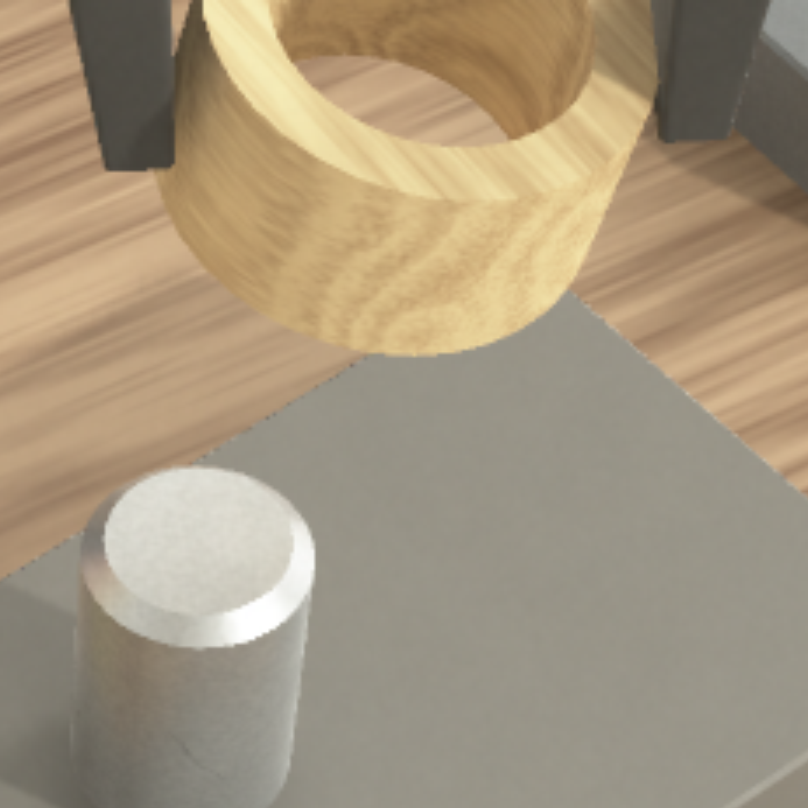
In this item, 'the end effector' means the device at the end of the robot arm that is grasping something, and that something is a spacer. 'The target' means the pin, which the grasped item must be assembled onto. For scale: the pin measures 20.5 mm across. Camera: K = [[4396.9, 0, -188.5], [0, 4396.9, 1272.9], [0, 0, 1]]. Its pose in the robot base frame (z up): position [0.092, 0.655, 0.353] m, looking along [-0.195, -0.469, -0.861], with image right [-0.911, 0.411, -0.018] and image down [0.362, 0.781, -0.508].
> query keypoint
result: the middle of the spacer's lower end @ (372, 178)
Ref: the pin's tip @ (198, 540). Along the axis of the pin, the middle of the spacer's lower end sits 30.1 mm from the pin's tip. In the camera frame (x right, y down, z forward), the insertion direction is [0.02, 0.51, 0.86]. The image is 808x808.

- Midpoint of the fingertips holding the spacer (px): (410, 94)
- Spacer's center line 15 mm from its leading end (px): (419, 51)
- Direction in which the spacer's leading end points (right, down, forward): [-0.14, 0.45, 0.88]
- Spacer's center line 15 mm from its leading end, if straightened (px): (390, 42)
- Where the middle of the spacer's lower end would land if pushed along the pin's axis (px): (341, 423)

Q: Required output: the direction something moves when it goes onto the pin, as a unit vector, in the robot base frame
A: [0.00, 0.00, -1.00]

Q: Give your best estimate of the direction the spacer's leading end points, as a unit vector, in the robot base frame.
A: [0.12, -0.11, -0.99]

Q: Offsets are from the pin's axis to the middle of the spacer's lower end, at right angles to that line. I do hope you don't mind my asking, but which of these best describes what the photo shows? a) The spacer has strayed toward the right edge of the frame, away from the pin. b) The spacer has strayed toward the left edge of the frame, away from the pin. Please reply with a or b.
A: a

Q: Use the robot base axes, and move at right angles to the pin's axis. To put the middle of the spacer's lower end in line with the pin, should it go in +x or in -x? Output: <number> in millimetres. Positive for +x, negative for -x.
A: 17.5

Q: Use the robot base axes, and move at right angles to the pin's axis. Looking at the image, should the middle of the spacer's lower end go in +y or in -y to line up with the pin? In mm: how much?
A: +y, 6.6 mm

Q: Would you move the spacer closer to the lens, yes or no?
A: Yes

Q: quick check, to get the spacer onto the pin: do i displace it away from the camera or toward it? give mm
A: toward the camera, 14.9 mm

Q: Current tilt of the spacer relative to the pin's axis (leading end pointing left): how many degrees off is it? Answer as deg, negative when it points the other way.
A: 9

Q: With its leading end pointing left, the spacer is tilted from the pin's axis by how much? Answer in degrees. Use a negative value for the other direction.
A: 9

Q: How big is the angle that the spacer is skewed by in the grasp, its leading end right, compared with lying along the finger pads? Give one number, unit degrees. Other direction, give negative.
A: -13

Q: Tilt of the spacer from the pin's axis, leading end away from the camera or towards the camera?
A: Away

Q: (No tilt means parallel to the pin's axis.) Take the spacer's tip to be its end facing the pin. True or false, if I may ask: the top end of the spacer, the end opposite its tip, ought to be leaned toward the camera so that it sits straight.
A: False
